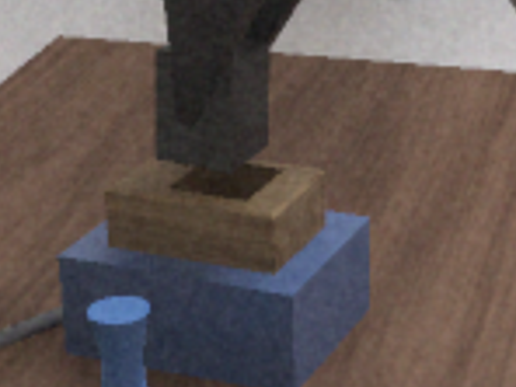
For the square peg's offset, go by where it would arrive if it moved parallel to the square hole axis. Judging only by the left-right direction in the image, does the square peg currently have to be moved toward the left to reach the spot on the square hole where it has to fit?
No

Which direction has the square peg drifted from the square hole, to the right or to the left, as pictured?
It has drifted to the left.

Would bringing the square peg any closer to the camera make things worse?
No
